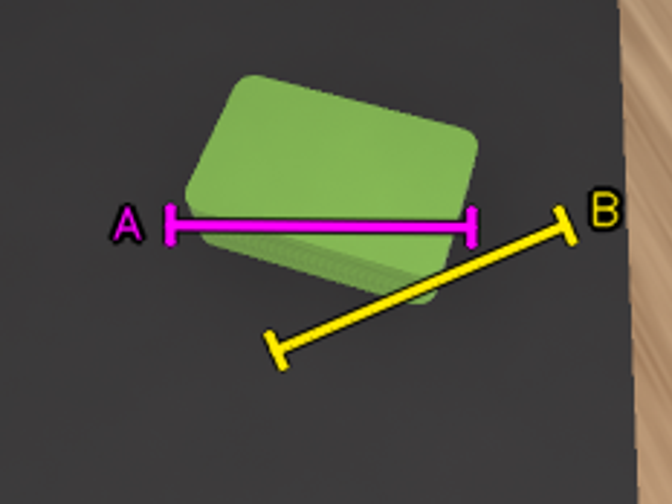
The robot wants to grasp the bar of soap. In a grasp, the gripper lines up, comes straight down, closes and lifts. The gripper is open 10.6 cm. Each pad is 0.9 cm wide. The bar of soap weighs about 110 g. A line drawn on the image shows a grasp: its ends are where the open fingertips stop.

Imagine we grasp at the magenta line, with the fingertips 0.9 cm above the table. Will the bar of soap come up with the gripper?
Yes.
